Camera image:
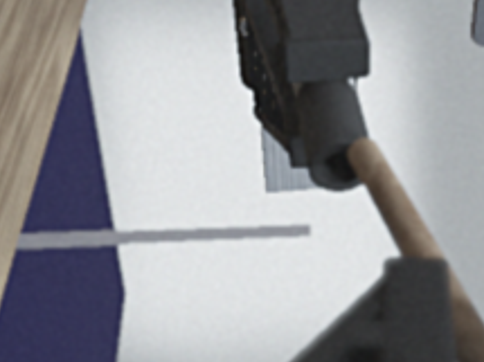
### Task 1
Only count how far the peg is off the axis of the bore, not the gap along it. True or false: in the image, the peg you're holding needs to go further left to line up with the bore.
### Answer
True
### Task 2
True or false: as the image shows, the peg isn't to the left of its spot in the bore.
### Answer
True
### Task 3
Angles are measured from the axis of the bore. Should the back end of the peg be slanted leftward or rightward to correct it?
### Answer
It should be slanted leftward.
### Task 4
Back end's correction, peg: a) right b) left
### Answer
b
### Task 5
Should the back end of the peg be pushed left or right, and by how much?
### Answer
Left, 9°
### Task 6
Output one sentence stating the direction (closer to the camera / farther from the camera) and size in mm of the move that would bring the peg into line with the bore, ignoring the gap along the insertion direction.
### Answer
Move it 2 mm farther from the camera.
